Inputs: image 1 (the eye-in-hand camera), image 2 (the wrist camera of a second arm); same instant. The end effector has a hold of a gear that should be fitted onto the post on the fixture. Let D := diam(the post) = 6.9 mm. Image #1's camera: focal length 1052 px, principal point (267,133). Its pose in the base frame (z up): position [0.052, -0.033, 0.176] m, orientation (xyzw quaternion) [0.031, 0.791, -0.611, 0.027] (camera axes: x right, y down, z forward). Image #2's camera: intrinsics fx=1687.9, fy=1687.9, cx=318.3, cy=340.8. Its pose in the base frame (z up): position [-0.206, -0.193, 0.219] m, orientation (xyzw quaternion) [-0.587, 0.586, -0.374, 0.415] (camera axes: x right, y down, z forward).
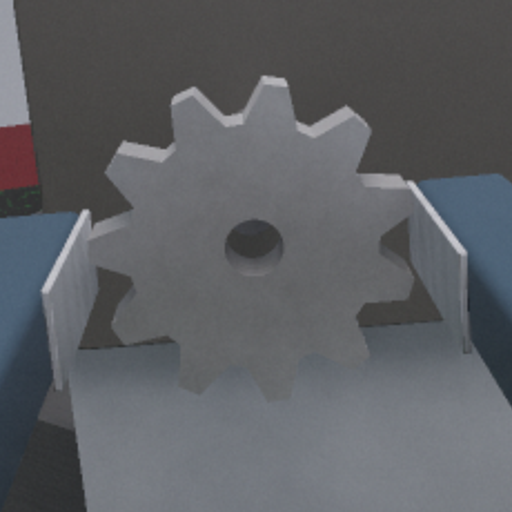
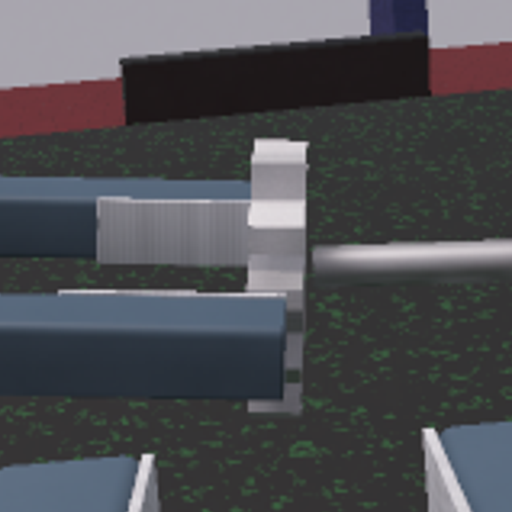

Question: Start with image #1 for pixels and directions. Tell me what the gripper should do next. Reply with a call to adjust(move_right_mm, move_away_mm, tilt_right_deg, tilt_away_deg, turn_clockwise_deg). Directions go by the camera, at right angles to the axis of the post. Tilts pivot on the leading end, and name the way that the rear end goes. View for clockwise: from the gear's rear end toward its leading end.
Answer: adjust(-0.3, -2.2, -1, 4, 0)
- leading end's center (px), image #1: (252,231)
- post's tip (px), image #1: (250,213)
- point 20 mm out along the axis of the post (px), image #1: (250,263)
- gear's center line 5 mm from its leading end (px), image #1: (253,240)
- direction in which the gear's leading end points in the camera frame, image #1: [-0.04, -0.19, 0.98]
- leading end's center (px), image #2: (304,280)
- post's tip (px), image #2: (314,267)
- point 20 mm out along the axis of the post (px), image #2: (193,271)
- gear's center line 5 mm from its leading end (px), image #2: (273,279)
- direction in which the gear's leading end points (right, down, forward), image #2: [1.00, 0.02, 0.00]
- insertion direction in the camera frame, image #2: [1.00, -0.03, -0.05]
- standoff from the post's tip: 1.8 mm
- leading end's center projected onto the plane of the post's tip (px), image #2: (314,280)
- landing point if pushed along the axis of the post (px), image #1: (252,226)
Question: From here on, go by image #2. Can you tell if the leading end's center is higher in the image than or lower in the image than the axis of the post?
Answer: lower
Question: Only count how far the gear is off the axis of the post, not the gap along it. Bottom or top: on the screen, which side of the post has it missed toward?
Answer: bottom
